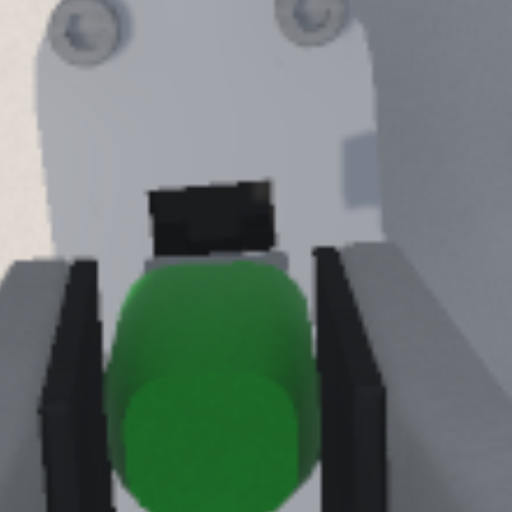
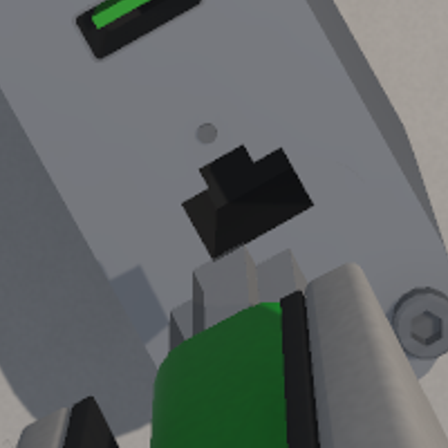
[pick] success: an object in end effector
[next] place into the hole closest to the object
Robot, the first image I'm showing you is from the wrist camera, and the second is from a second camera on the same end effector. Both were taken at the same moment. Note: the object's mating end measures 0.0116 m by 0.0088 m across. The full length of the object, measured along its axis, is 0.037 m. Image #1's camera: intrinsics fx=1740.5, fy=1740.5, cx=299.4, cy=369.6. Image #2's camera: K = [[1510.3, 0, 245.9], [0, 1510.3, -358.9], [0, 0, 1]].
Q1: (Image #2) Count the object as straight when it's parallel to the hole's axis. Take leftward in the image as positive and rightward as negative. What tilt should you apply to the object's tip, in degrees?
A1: -2°
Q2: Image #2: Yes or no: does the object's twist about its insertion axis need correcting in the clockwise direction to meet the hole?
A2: No
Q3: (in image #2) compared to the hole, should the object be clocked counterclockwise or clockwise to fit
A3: counterclockwise
